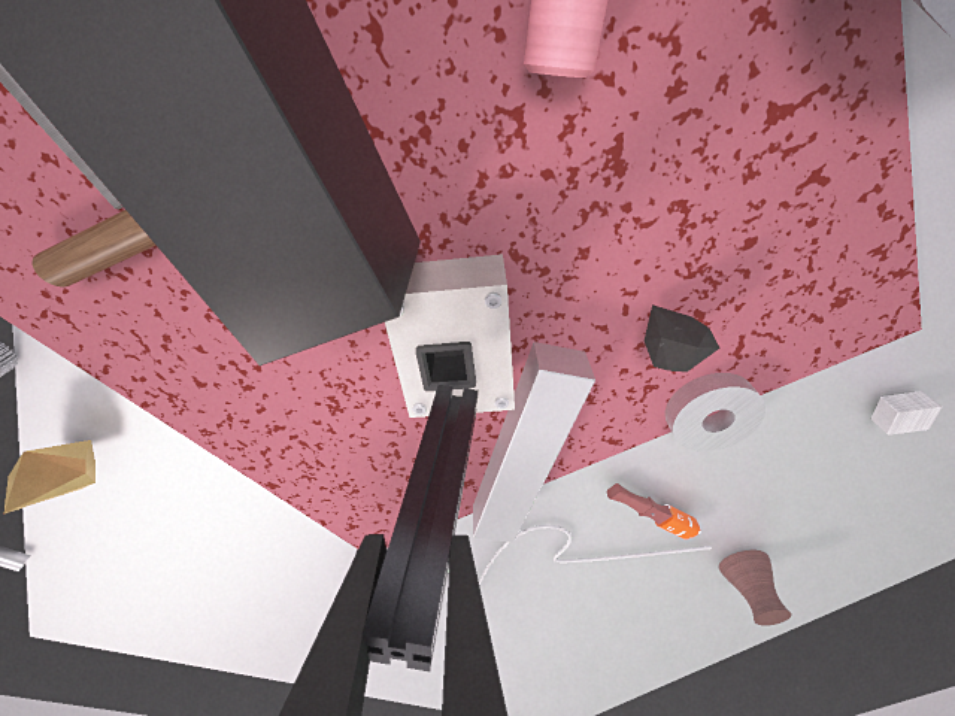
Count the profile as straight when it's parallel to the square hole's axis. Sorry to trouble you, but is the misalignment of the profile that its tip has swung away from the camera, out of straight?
No
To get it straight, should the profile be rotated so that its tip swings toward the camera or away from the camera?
Away from the camera
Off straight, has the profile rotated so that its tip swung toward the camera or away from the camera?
Toward the camera
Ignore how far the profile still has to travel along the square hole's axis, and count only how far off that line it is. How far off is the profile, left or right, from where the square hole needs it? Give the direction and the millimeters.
5.0 mm right
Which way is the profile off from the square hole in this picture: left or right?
right
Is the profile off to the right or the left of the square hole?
It's off to the right.
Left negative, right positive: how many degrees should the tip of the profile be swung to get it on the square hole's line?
-7°
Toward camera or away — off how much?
1.2 mm away from the camera.
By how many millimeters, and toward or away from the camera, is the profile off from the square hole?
1.2 mm away from the camera.
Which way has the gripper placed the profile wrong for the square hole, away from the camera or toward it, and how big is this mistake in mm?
Away from the camera, 1.2 mm.
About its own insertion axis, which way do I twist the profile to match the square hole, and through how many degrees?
Counterclockwise, through 10 degrees.
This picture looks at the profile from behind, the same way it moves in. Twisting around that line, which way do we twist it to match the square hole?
Counterclockwise.
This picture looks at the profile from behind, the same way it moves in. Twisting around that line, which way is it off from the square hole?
Clockwise.
